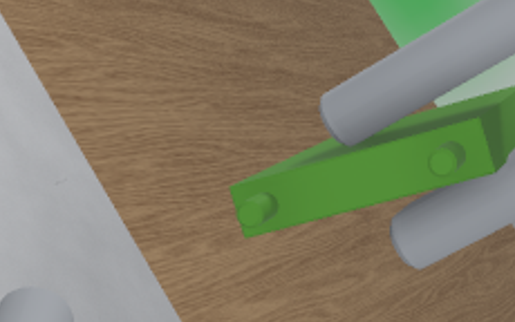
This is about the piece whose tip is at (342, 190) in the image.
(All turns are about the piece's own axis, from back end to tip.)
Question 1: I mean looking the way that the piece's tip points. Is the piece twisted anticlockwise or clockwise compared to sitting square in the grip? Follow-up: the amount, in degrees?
Anticlockwise, 13°
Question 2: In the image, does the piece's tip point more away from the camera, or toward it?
Toward
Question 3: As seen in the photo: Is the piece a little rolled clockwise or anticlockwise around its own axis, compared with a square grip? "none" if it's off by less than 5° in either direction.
Clockwise
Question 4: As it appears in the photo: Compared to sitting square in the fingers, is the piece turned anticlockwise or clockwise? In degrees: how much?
Clockwise, 13°
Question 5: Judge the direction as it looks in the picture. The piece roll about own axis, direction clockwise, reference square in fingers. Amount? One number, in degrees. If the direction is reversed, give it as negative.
13
